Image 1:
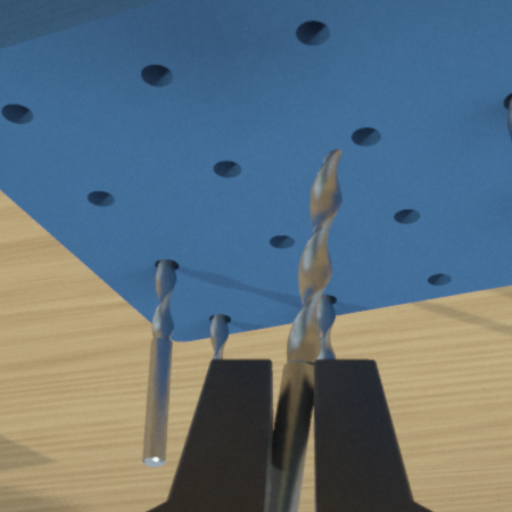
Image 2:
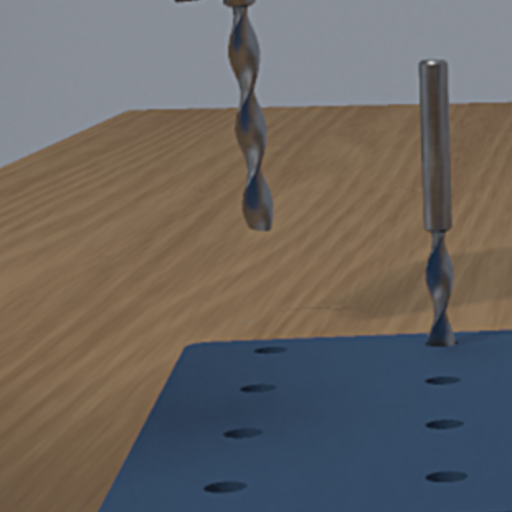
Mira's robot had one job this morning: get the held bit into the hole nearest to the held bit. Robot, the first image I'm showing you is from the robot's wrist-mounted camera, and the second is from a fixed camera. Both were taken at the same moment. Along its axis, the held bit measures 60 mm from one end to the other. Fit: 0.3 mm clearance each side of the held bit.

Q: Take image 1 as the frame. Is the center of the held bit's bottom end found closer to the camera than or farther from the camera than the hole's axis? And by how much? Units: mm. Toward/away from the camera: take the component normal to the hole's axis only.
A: 0.1 mm closer
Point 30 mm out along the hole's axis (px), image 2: [250, 182]
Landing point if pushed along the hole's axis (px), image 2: [265, 384]
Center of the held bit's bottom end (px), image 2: [259, 228]
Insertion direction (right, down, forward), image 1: [0.00, -0.91, 0.41]
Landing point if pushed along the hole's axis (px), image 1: [330, 32]
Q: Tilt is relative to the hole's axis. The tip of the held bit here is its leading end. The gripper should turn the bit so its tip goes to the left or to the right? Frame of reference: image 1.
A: So the tip goes to the left.
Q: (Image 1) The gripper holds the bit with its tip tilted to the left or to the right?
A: The tip is tilted to the right.
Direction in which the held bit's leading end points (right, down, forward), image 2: [0.05, 0.98, 0.22]
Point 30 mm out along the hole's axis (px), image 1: [313, 199]
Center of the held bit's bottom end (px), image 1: [332, 157]
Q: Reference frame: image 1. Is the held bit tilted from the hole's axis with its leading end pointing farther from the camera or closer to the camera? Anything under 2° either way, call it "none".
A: none
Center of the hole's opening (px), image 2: [258, 388]
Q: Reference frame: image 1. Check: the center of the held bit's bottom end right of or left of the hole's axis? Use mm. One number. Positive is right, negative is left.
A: 2.7
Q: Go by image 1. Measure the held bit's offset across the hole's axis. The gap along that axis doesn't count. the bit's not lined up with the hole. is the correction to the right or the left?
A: to the left
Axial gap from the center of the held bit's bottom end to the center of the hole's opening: 23.0 mm
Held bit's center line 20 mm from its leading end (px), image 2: [247, 94]
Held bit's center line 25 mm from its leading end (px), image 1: [309, 312]
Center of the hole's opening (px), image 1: [312, 33]
